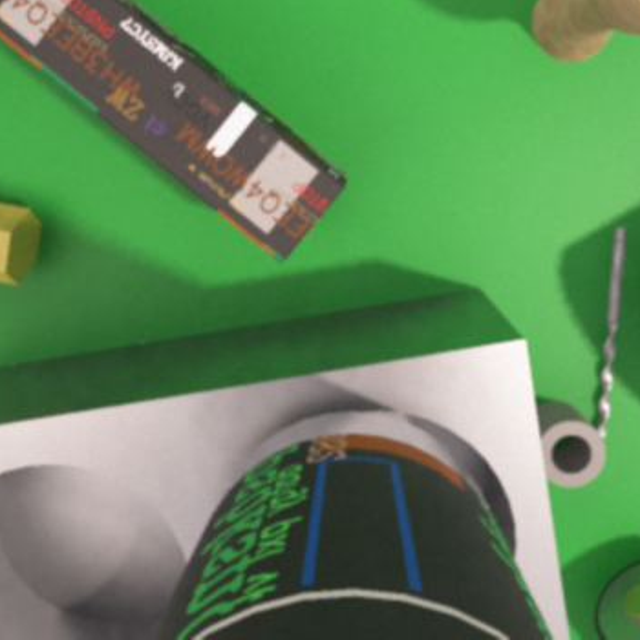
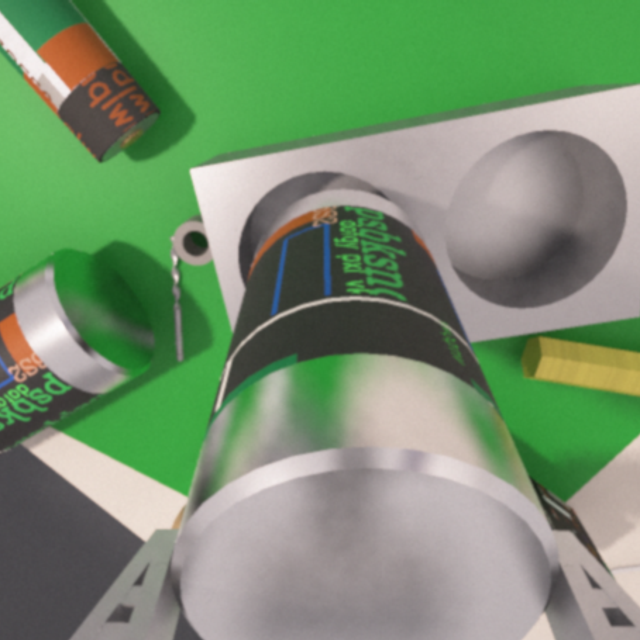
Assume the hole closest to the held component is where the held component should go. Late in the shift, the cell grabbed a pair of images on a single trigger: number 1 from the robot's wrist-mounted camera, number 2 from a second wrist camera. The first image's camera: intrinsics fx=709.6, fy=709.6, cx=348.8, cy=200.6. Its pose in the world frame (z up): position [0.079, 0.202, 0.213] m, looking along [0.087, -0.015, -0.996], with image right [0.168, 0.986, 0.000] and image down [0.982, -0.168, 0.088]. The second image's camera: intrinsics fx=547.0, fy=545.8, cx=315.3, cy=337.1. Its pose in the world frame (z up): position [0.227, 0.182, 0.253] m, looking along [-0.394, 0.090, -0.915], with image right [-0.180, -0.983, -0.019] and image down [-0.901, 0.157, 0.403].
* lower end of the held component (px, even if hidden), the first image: (352, 554)
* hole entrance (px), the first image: (378, 544)
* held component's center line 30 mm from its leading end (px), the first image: (351, 631)
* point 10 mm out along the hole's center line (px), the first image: (380, 570)
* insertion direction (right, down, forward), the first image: [0.00, -0.09, 1.00]
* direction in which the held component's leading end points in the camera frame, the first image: [0.01, 0.04, 1.00]
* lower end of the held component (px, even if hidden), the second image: (341, 275)
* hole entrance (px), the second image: (324, 260)
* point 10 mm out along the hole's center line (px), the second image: (324, 268)
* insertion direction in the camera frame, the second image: [0.02, -0.40, 0.91]
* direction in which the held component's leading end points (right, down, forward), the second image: [0.01, -0.52, 0.86]
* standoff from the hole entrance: 9 mm
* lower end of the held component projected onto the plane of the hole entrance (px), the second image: (340, 268)
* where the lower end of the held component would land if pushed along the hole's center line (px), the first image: (352, 532)
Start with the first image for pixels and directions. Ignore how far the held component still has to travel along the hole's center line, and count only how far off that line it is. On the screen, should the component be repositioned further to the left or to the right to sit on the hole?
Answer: It should be repositioned further to the right.
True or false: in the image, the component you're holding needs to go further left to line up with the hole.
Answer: False
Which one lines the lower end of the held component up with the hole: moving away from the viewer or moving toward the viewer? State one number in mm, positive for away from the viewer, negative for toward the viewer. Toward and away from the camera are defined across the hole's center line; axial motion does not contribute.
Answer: +3
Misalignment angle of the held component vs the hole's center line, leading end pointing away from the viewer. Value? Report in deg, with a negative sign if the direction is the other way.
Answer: +7
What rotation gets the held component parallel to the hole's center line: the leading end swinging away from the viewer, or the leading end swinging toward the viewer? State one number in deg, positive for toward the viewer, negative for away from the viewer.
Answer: +7
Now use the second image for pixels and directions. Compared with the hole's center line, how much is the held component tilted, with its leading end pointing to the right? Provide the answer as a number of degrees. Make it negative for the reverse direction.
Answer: 0
